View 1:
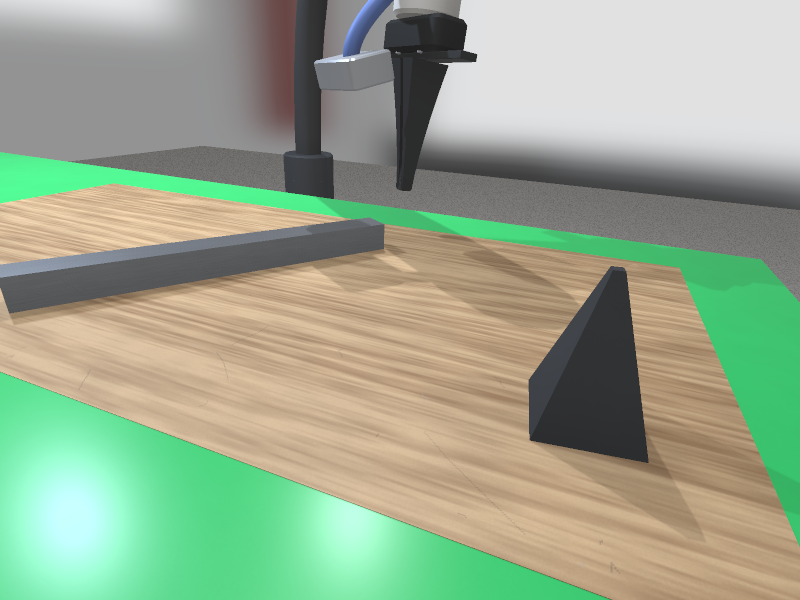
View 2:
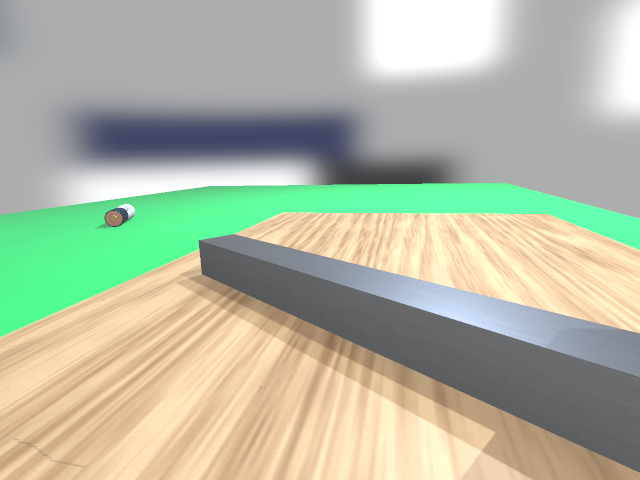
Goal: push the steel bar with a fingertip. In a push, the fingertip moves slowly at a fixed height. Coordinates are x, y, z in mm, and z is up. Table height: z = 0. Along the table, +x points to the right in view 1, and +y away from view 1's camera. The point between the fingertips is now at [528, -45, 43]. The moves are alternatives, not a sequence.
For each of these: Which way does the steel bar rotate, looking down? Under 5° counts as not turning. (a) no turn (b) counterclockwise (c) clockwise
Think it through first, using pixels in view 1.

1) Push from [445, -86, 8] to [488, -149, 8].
Center of mass: [227, 255]
Path: [314, 232] to [353, 255]
Looking along the push, its line passes 91 mm left of the center of mass.
Pushing on the left turns it clockwise.
Answer: c

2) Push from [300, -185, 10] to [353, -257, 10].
Center of mass: [227, 255]
Path: [97, 259] to [115, 303]
Looking along the push, its line passes 83 mm right of the center of mass.
Pushing on the right turns it counterclockwise.
Answer: b

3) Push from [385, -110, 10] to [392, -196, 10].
Center of mass: [227, 255]
Path: [243, 235] to [216, 269]
Looking along the push, its line passes 1 mm right of the center of mass.
That leaves almost no lever to turn it.
Answer: a
